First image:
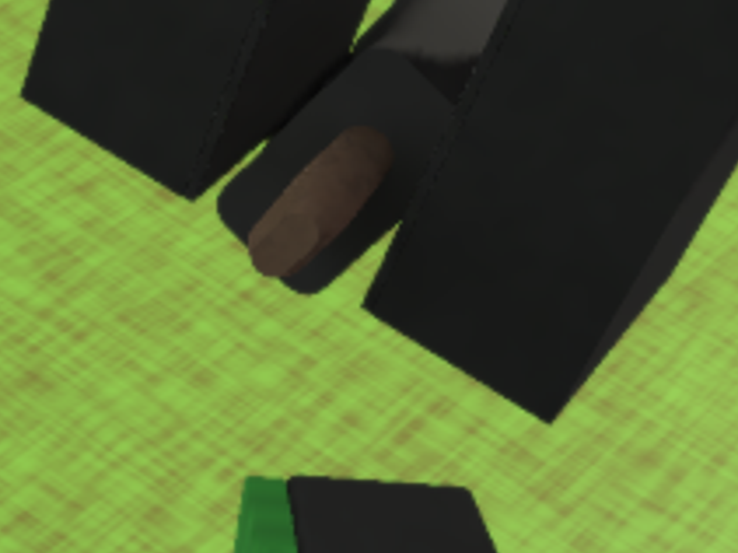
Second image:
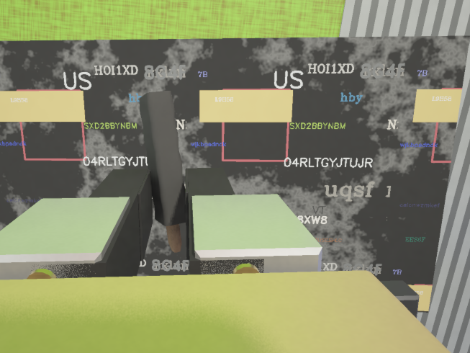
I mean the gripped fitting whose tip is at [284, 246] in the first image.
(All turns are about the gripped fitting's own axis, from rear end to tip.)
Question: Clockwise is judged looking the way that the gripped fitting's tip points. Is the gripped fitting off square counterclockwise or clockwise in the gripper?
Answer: Counterclockwise
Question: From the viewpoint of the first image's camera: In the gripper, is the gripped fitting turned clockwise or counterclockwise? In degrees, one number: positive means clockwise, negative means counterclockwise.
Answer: 19
